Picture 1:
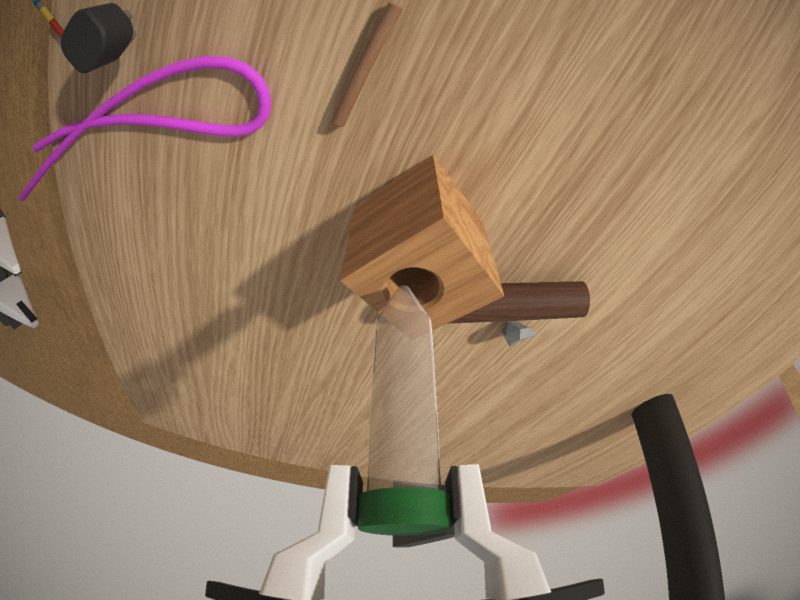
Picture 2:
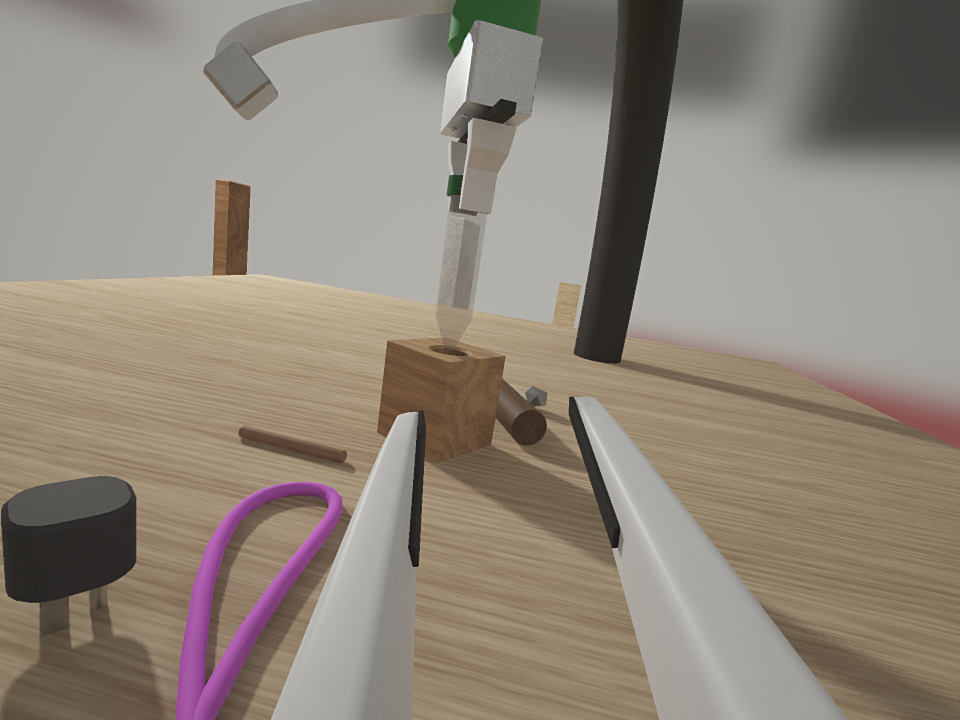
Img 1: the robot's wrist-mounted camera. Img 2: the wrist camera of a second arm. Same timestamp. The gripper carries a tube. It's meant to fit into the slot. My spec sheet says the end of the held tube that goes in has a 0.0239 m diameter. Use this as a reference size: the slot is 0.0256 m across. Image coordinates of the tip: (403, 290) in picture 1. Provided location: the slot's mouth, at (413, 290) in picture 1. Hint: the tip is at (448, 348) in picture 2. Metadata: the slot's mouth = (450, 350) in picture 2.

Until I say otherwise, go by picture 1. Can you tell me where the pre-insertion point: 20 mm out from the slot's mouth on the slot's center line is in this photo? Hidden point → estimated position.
(414, 322)
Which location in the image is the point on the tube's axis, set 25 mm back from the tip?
(403, 331)
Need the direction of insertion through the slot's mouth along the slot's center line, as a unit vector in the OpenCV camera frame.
[-0.01, -0.72, 0.69]
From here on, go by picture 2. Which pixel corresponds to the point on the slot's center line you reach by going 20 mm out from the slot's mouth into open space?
(454, 320)
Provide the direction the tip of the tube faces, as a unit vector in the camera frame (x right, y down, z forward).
[-0.15, 0.97, 0.21]
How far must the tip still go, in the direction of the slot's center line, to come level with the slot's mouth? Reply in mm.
2 mm
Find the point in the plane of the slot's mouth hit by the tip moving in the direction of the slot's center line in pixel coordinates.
(448, 351)
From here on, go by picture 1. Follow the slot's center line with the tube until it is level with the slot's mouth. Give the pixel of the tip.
(403, 287)
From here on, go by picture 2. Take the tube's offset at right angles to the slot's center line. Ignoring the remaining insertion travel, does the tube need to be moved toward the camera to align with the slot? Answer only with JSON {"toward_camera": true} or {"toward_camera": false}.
{"toward_camera": false}
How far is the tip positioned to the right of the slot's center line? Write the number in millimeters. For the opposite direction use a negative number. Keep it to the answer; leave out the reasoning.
-1
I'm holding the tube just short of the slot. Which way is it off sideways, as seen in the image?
Left.
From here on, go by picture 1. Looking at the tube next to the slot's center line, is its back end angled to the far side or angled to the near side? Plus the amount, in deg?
0°
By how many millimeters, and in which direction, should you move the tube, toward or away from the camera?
2 mm away from the camera
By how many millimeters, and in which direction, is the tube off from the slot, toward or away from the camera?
2 mm toward the camera
